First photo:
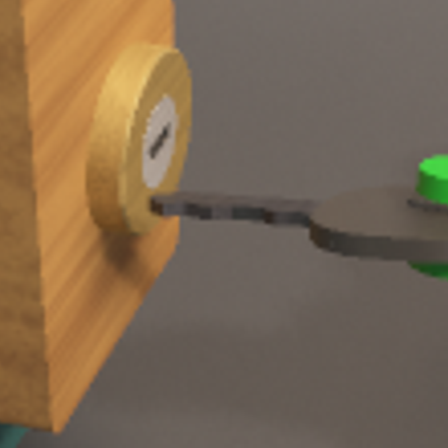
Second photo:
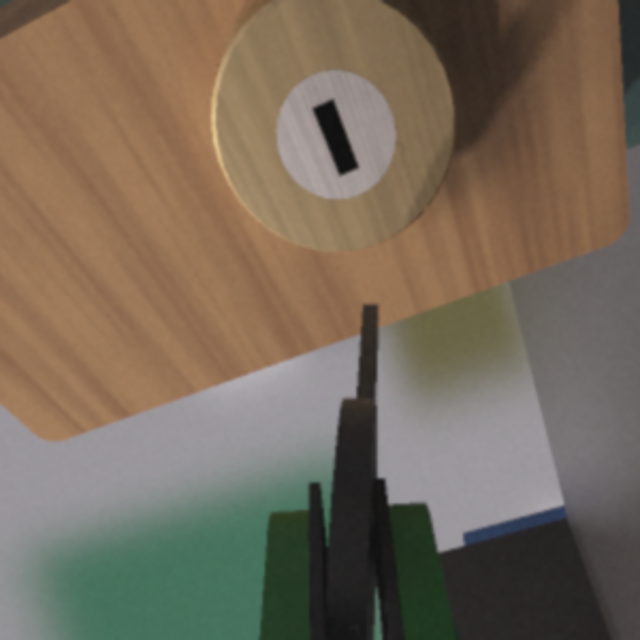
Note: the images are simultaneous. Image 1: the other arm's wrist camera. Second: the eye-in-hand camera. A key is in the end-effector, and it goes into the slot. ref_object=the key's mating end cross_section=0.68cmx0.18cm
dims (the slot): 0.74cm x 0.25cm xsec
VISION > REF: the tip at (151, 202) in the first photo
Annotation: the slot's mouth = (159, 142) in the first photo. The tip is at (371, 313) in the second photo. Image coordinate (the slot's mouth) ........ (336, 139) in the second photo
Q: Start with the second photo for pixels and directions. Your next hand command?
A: Tilt the key's back end 6.4° to the right, pivoting on its tip. Turn it 19.6° anticlockwise, as seen from its back end. Move the key 1.7 mm to the left and 18.0 mm toward the viewer. Then guide it straight in.
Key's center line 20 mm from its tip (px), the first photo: (300, 213)
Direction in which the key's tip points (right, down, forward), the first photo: [-0.98, -0.05, 0.18]
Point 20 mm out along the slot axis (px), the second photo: (345, 232)
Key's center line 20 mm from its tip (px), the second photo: (365, 430)
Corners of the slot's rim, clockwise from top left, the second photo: (311, 107), (333, 97), (360, 168), (339, 176)
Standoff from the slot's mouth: 5.8 mm
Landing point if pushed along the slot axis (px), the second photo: (368, 286)
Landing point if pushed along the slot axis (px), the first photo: (108, 195)
